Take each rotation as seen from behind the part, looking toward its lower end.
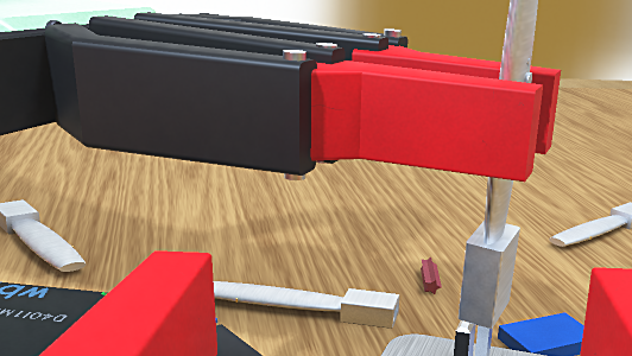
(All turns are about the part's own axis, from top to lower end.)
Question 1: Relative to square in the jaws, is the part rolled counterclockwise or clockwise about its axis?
clockwise
